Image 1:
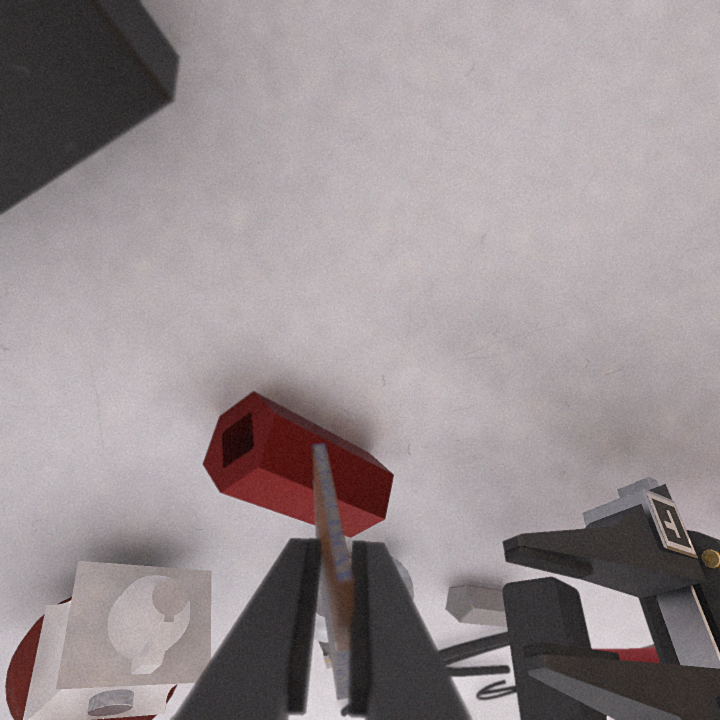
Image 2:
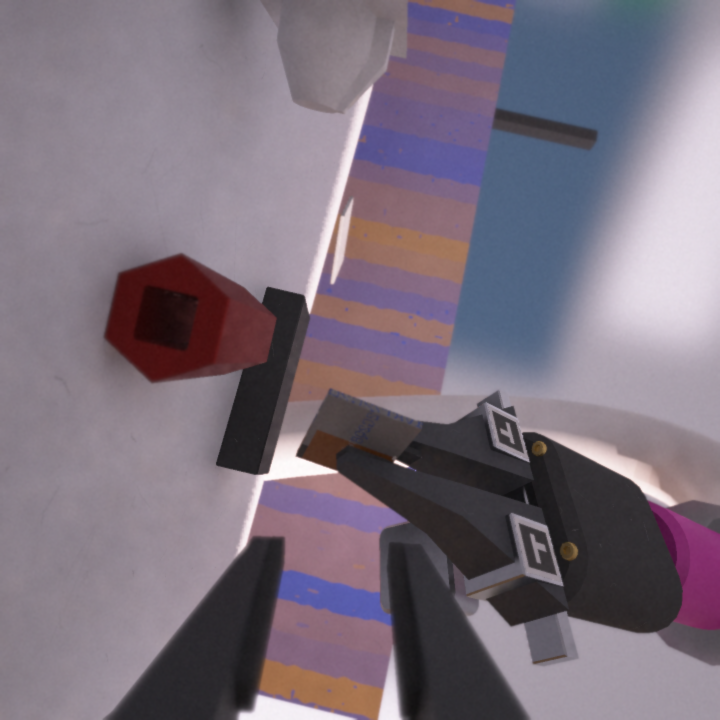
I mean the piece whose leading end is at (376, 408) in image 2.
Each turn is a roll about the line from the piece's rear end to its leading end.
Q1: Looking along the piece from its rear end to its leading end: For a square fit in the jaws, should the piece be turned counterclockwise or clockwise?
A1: Clockwise
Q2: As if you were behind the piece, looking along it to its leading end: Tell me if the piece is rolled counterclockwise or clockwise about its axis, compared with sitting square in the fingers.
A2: Counterclockwise
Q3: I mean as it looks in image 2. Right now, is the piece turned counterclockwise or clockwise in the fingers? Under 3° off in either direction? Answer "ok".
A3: Clockwise
